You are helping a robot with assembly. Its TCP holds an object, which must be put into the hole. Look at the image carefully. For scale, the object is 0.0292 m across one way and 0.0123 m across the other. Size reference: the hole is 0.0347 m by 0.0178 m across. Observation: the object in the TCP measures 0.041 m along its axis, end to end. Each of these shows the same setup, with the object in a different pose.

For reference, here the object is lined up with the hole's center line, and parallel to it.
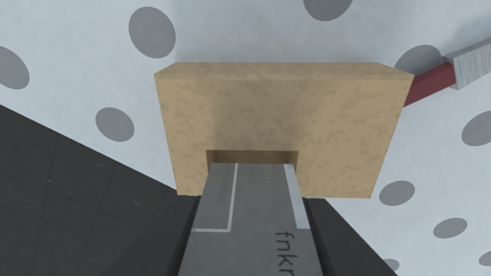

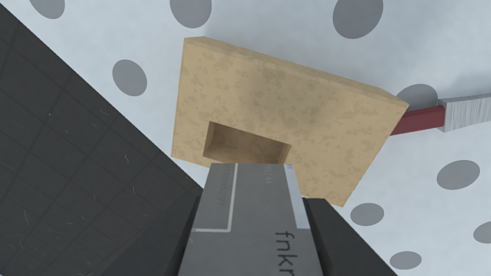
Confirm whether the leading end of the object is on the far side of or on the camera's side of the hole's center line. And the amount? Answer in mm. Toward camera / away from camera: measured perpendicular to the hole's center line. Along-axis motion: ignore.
Far side, 2.6 mm
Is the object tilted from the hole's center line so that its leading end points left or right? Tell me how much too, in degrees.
Left, 6.0 deg
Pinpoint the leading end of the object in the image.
(251, 176)

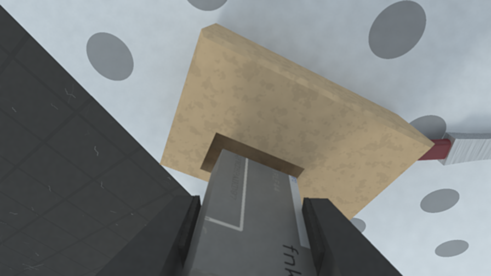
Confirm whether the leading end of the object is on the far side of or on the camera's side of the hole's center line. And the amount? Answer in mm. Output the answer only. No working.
Far side, 2.2 mm
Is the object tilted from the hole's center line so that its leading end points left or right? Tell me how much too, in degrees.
Left, 0.1 deg
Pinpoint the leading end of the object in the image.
(253, 175)
